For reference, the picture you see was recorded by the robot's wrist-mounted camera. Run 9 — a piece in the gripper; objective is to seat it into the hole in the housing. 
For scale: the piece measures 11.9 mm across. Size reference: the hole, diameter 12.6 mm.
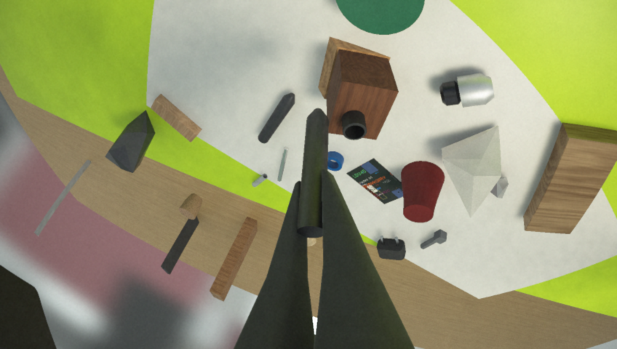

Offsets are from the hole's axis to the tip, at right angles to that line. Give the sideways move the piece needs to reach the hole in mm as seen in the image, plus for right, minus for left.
+21.0 mm
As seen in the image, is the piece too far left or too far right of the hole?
Too far left
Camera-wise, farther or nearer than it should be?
Nearer
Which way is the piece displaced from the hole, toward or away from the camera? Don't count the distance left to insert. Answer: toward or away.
toward
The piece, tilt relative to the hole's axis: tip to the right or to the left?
Right
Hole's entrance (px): (354, 132)
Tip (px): (318, 111)
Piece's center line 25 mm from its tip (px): (316, 145)
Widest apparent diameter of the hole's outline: 20 px
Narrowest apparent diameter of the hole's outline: 13 px
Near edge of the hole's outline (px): (354, 125)
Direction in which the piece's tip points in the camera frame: [0.06, -0.82, 0.57]
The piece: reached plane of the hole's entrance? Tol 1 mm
No
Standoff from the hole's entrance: 10.4 mm
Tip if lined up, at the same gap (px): (355, 144)
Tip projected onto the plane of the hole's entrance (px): (318, 99)
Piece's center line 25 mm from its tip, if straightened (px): (317, 145)
